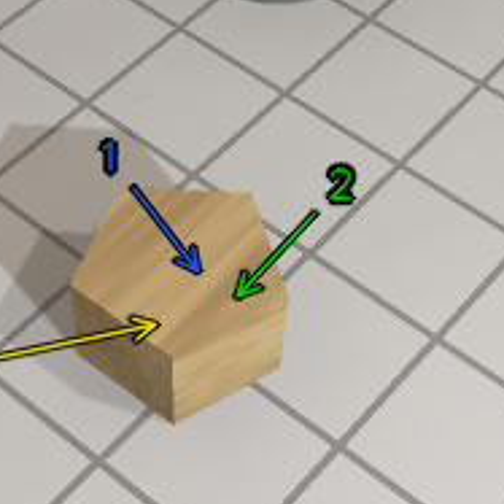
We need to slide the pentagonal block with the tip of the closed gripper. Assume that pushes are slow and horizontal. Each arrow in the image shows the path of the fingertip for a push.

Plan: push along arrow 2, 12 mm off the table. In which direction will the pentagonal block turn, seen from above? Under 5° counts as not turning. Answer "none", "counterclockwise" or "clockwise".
clockwise
